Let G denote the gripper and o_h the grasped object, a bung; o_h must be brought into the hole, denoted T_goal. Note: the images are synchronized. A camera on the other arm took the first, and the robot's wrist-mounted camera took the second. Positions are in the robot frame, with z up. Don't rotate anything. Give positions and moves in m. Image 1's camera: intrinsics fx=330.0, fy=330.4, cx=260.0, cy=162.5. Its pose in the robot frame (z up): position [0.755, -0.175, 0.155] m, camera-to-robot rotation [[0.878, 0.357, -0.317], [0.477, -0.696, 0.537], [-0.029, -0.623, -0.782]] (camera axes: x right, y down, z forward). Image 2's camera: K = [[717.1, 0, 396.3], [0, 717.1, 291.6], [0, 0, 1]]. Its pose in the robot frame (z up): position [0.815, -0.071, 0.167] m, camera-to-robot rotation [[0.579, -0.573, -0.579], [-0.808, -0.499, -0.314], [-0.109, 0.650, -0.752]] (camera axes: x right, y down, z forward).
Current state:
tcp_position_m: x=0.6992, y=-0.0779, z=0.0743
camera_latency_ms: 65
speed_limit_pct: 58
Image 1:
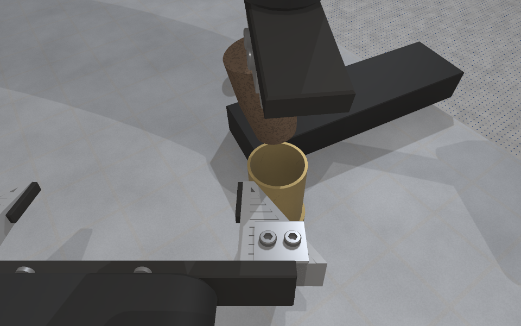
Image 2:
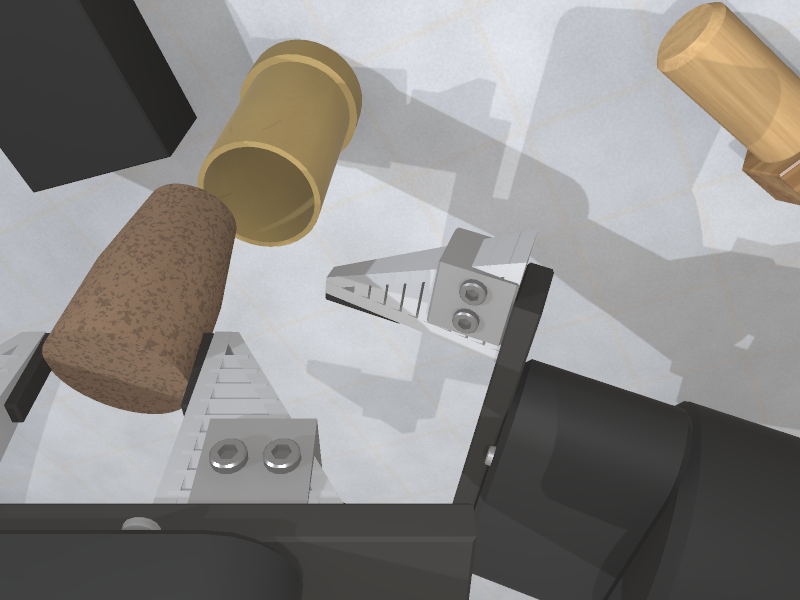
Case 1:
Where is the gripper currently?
x=0.6992, y=-0.0779, z=0.0743
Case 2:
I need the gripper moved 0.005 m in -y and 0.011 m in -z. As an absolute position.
x=0.6992, y=-0.0829, z=0.0633
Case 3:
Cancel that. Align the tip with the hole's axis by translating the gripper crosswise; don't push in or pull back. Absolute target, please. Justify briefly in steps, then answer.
Now at x=0.6992, y=-0.0779, z=0.0743
Move by x=0.0063, y=-0.0104, z=0.0000
x: 0.6992 + 0.0063 = 0.7055
y: -0.0779 - 0.0104 = -0.0883
z: 0.0743 + 0.0000 = 0.0743
=> x=0.7055, y=-0.0883, z=0.0743
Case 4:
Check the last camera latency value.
65 ms
